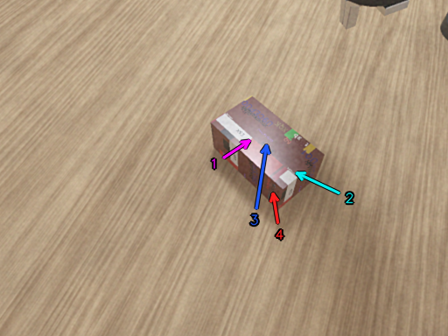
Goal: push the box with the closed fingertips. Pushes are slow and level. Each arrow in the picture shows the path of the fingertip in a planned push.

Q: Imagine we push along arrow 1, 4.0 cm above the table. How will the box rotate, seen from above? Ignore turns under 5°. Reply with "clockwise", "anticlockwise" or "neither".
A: clockwise
